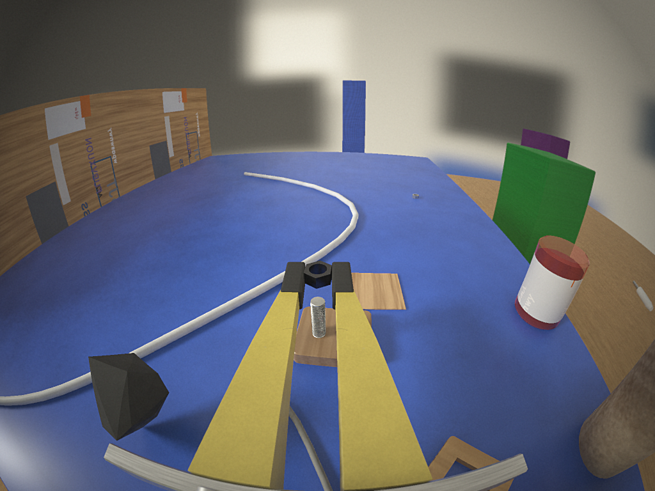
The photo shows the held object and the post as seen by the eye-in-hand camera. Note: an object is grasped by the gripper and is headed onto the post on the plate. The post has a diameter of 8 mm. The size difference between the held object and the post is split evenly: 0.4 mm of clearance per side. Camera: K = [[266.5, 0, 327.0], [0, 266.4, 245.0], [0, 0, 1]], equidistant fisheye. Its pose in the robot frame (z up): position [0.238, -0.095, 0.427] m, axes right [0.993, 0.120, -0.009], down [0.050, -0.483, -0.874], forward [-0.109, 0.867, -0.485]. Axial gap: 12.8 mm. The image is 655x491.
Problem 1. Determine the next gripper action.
Shift the object 1 mm to the left and 1 mm nearer to the camera. Then guide it straight on.

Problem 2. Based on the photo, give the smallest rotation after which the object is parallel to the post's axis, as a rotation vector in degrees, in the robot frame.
[-2, 1, 0]

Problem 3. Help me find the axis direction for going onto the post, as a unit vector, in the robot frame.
[0.00, 0.00, -1.00]

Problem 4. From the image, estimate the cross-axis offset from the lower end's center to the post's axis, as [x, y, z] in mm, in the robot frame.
[-0.7, -1.5, 0.0]

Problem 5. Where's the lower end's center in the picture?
(318, 279)

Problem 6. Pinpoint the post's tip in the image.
(317, 301)

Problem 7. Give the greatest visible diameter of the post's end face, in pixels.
15 px

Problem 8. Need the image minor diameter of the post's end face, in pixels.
9 px

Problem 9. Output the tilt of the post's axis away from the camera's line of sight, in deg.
49.0°

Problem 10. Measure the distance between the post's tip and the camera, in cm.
14.1 cm

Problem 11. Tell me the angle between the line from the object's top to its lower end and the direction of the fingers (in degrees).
88.1°

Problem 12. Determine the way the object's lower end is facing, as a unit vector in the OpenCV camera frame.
[0.04, 0.86, 0.51]

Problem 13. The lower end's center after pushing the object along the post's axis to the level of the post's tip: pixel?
(319, 299)

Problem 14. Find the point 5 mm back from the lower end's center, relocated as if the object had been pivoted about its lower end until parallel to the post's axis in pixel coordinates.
(318, 271)

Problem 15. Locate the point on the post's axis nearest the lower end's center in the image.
(316, 281)
